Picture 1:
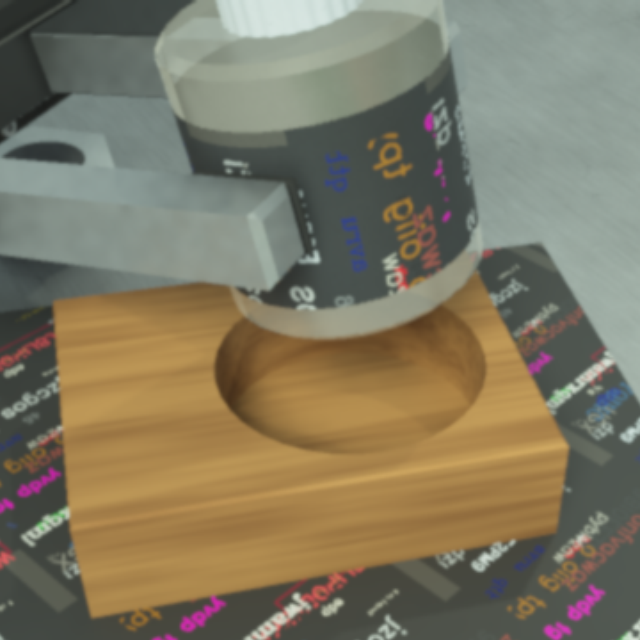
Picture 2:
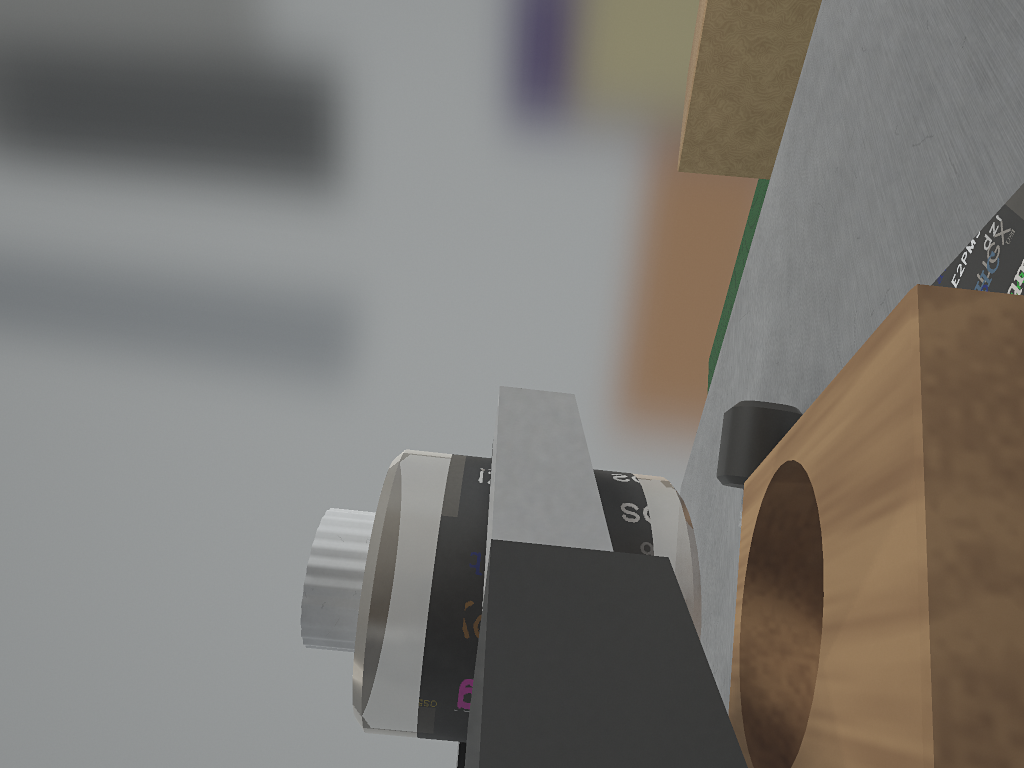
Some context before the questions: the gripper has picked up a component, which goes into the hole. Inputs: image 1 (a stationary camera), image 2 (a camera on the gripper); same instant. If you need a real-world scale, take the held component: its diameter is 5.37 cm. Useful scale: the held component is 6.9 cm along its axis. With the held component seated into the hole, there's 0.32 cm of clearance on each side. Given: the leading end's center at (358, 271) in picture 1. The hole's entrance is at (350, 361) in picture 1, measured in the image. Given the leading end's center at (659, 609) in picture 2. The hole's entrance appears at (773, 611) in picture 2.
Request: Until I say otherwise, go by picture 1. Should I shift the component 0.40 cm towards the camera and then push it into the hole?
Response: Not yet. Swing the component's rear end 11° right and 4° towards the camera, pivoting on its leading end. Then make that move, and push it straight in.
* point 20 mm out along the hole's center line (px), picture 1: (349, 287)
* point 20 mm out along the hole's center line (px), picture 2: (670, 591)
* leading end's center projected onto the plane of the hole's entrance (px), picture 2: (769, 630)
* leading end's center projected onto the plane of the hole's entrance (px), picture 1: (359, 350)
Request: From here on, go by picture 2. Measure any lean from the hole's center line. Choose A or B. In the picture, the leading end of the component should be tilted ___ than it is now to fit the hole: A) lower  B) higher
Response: A
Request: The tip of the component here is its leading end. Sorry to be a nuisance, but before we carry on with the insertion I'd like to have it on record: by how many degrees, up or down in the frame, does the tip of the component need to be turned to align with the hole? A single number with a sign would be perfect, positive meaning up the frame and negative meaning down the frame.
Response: -5°
